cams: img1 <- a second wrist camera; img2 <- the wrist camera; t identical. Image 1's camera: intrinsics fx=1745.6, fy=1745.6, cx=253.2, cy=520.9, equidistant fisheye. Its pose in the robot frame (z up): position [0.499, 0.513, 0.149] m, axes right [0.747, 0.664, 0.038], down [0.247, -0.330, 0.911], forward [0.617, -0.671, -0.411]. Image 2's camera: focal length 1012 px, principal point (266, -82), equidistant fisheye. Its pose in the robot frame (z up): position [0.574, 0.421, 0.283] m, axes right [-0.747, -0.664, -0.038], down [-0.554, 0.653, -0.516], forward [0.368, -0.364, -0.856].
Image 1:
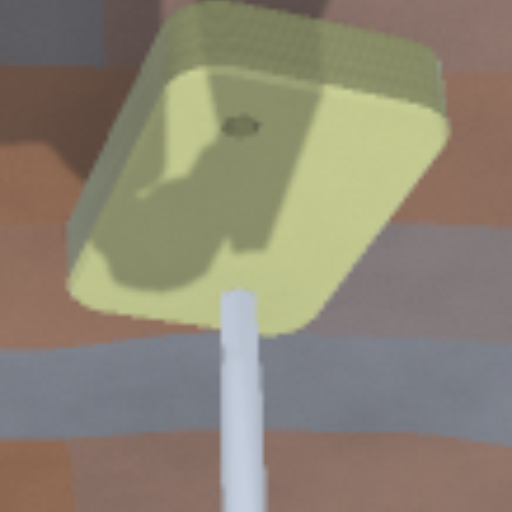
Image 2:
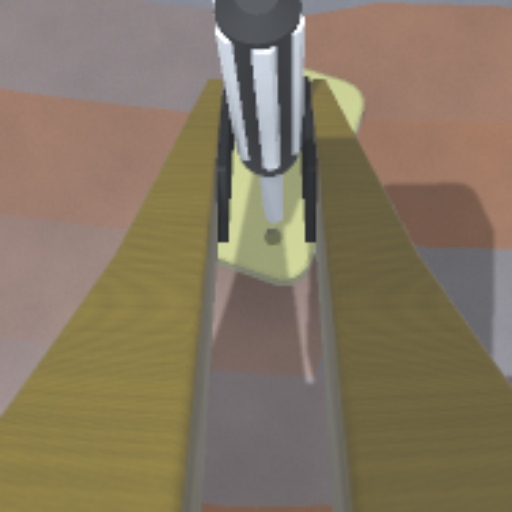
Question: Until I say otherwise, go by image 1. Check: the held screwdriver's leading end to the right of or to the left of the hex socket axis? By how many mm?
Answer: left, 1.1 mm

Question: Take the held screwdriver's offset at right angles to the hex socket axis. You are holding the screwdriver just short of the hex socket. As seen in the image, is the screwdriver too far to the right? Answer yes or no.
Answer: No

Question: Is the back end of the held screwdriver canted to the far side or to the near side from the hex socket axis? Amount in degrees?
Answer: near side, 0.9 deg

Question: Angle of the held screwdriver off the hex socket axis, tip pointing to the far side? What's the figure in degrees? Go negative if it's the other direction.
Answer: +0.9

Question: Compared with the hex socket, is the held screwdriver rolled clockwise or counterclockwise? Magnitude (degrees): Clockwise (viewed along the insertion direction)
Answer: Can't tell exactly from this view: somewhere between 2.0 deg clockwise and 35.0 deg counterclockwise. A closer look or another angle would help.

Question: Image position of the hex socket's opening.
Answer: (240, 127)

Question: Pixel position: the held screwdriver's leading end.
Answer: (238, 297)

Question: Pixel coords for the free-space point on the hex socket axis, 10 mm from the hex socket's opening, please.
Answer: (243, 189)

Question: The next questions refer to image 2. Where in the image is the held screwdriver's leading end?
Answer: (274, 214)

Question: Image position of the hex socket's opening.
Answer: (273, 236)

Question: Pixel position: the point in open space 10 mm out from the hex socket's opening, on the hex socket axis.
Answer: (271, 228)

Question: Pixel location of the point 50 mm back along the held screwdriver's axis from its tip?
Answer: (269, 157)

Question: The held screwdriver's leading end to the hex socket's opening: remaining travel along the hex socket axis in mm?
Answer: 26.3 mm

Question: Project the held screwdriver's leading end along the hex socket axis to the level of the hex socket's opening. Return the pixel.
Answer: (277, 238)

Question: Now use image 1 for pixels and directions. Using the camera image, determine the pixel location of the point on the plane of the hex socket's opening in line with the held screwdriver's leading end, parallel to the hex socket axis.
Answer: (231, 125)
